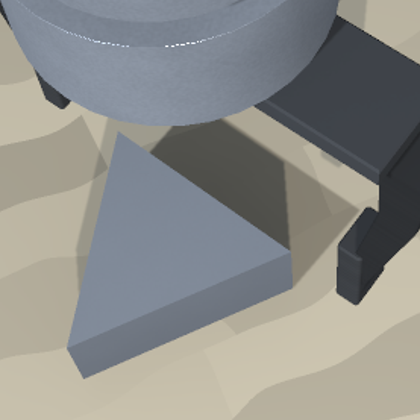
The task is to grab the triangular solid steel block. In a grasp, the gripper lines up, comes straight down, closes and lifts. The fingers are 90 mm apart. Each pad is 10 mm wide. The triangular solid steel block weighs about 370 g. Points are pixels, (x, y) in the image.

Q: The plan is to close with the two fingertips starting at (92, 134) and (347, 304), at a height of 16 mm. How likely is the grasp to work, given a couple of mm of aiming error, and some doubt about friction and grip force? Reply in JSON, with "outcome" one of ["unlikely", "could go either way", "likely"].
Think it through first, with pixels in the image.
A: Way in: clear.
The fingers overlap it by 12 mm from their tips.
Width at the pads: 60 mm
Once gripped, the pads press on it head-on.
Weight: about 370 g
Center of mass: (164, 260), 18 mm horizontally from the middle of where it's gripped
The pads can hold that.
Answer: {"outcome": "likely"}
